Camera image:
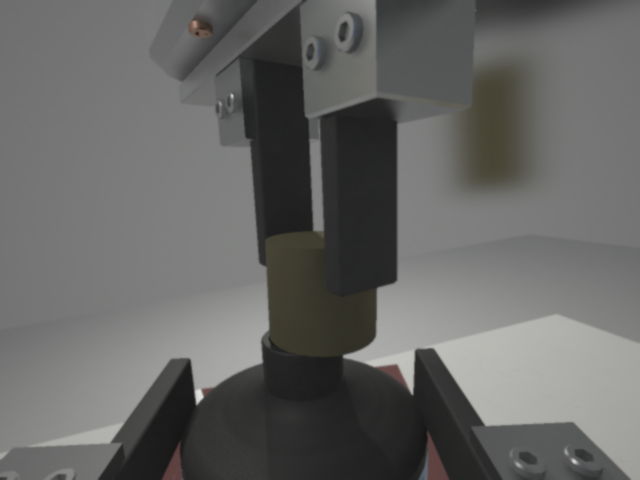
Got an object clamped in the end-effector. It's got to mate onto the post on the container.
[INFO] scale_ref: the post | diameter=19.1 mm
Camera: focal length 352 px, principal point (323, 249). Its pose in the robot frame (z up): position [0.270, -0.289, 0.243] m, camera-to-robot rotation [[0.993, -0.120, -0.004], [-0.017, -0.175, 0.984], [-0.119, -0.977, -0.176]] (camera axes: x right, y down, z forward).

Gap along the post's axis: 0.7 mm
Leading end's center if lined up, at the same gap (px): (302, 332)
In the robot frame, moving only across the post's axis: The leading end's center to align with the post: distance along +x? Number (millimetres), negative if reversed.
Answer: -4.8
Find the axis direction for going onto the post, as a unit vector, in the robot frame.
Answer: [-0.09, 0.00, -1.00]
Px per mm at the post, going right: 4.3
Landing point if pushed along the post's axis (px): (323, 335)
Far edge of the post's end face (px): (302, 320)
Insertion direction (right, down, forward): [0.03, 0.98, 0.18]
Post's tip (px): (302, 335)
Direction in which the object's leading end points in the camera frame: [0.01, 0.98, 0.19]
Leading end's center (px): (322, 332)
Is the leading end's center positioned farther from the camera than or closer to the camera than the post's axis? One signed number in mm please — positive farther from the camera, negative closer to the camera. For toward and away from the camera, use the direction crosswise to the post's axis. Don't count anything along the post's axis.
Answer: -0.3
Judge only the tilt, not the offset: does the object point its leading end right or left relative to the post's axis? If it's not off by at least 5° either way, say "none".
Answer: none
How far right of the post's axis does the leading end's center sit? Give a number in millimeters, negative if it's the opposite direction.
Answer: 4.8
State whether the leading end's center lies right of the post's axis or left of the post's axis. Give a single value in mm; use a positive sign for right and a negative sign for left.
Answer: 4.8
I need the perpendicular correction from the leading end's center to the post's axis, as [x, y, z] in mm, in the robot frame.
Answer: [-4.8, 0.2, 0.4]
